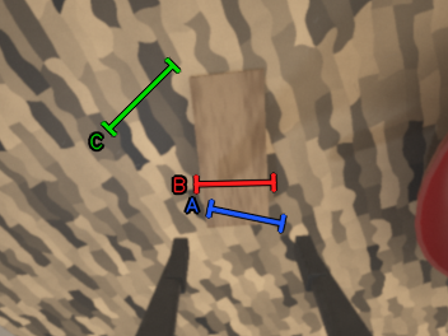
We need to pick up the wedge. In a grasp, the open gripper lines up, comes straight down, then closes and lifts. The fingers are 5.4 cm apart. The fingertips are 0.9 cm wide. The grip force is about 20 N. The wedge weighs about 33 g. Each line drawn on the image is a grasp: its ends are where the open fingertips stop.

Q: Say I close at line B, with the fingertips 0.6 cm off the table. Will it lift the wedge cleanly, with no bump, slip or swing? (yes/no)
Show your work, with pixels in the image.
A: Open fingertips: (196, 184) and (273, 182)
Way in: clear.
The fingers overlap it by 1.3 cm from their tips.
Width at the pads: 4.3 cm
Once gripped, the pads press on it head-on.
Weight: about 33 g
Center of mass: (233, 170), 1.1 cm horizontally from the middle of where it's gripped
The pads can hold that.
Answer: yes
